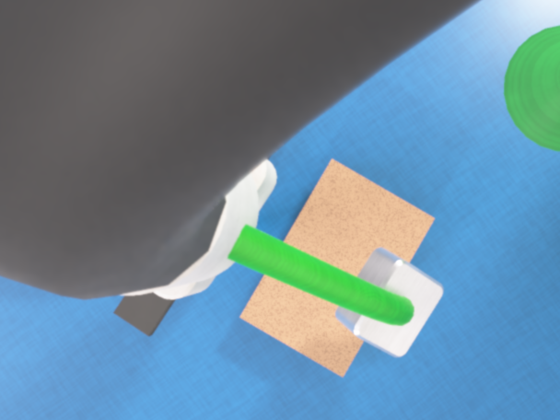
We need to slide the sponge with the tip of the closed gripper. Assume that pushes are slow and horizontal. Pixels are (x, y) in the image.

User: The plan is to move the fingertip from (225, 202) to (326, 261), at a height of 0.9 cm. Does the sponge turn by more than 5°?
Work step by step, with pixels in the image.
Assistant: In the image, it goes mostly right.
The center of mass is at (338, 266).
The push's line passes through the center of mass.
Pushing right, through the center of mass, slides it with almost no turn.
Answer: No.
